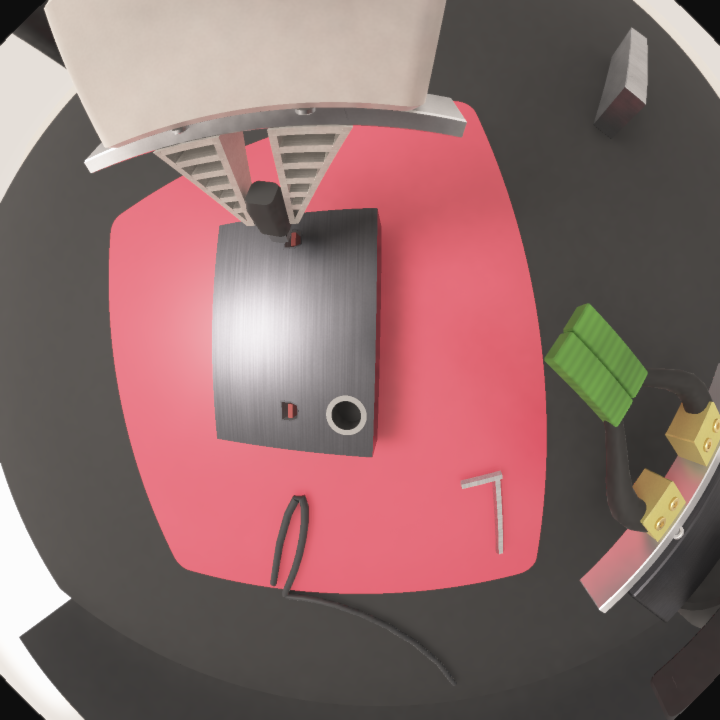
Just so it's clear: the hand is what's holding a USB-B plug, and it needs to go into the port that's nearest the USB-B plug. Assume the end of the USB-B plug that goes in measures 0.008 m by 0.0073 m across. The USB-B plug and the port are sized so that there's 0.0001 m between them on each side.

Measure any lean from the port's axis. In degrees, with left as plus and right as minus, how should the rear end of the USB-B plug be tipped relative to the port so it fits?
+11°
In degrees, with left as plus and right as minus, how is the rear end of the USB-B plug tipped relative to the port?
-11°
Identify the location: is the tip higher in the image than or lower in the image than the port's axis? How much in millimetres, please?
0 mm
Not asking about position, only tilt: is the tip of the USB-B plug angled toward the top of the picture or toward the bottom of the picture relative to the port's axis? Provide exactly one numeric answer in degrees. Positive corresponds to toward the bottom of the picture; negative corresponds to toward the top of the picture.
4
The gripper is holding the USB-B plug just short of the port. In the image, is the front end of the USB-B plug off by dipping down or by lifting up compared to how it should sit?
down
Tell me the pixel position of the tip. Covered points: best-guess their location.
(282, 234)
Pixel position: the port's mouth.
(292, 238)
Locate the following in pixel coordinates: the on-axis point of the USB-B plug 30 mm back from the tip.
(265, 200)
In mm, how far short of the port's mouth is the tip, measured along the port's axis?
6 mm
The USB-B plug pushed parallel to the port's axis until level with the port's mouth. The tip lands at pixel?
(287, 239)
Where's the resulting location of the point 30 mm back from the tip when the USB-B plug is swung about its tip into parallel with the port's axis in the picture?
(249, 208)
